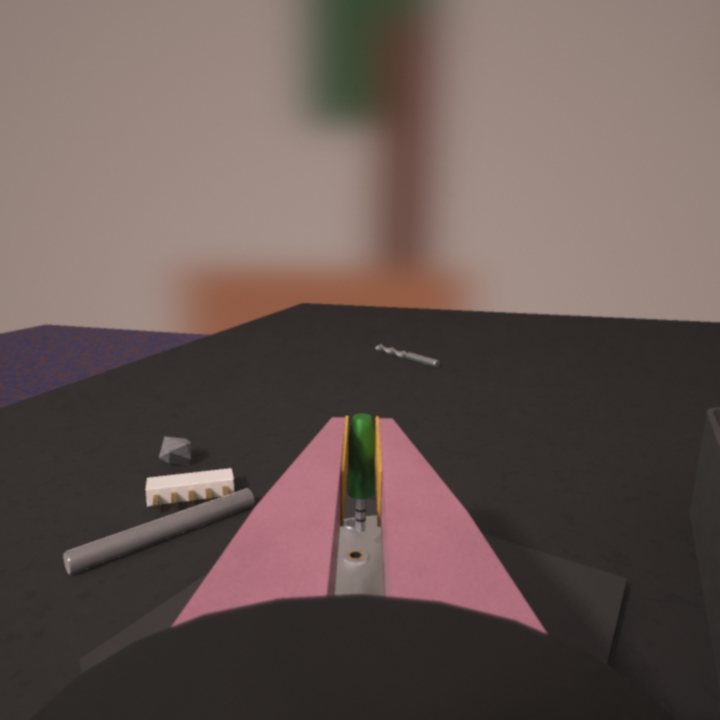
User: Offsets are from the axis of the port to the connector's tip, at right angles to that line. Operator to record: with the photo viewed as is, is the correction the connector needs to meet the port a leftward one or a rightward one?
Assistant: Leftward
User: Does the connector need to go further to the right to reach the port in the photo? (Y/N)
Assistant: N
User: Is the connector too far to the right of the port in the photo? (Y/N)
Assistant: Y
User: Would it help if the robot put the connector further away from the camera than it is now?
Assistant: No
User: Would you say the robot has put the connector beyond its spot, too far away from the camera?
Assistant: Yes
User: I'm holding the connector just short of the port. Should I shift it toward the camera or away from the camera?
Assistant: I should shift it toward the camera.
